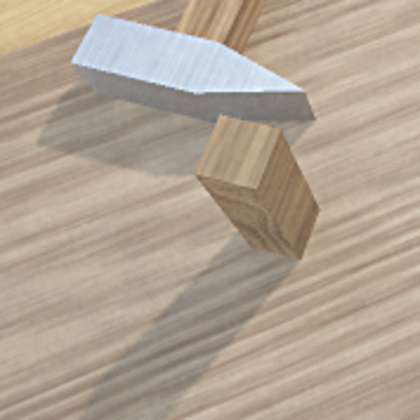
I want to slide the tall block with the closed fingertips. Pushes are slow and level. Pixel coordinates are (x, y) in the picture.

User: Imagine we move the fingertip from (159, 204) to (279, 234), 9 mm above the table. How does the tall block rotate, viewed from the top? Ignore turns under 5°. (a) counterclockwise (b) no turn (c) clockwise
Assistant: a

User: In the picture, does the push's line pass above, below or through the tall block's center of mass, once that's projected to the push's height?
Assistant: Below it

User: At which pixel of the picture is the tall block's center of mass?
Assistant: (264, 193)

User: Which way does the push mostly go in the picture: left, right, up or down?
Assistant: right
